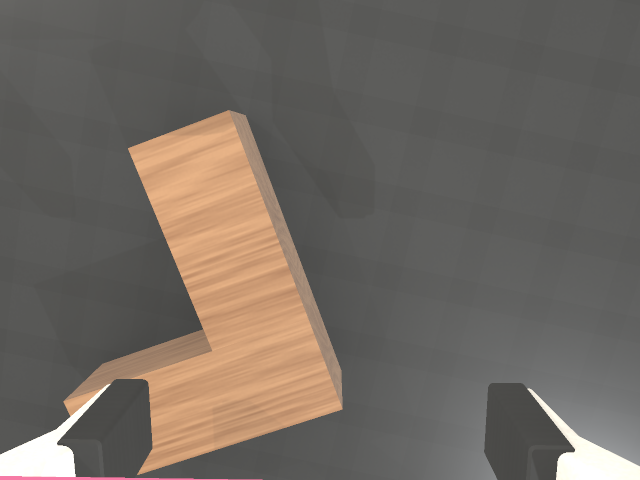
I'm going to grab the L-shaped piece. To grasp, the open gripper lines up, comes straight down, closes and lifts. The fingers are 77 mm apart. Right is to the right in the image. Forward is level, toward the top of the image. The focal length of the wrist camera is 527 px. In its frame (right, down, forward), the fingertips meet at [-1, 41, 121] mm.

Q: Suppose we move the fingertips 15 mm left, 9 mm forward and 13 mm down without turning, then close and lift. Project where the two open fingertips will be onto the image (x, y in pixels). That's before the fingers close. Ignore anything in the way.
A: [108, 355] and [413, 358]

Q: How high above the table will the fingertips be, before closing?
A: 33 mm

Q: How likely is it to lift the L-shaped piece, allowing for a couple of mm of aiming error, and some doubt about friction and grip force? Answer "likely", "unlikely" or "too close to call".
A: unlikely

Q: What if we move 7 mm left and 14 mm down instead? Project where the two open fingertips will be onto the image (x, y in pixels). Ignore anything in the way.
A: [142, 387] and [442, 390]

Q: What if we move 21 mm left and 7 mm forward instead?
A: [58, 385] and [393, 389]

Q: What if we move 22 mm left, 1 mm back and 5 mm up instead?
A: [45, 427] and [390, 431]

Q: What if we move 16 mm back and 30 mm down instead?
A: [190, 413] and [454, 416]

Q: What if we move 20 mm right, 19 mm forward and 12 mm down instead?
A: [241, 321] and [557, 323]

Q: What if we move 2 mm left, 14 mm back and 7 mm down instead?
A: [156, 451] and [466, 456]

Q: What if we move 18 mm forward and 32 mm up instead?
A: [80, 408] and [546, 414]

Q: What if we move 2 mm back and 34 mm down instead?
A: [190, 363] and [451, 365]
